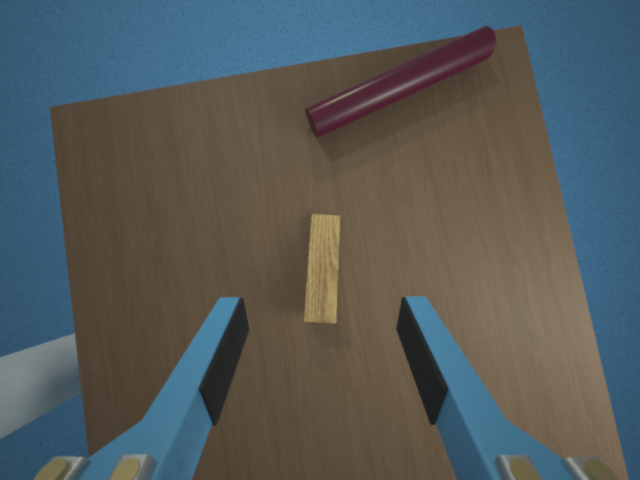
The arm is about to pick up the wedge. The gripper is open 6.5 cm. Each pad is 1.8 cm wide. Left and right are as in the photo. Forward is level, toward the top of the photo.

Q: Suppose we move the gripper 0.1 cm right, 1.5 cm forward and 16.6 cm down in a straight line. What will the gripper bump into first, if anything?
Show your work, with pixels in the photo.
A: Path of the gripper's tip: (322, 313) to (322, 263)
Height above the table: 16.5 cm to -0.1 cm
After 16.2 cm, a finger hits the table at (360, 270).
Answer: The table
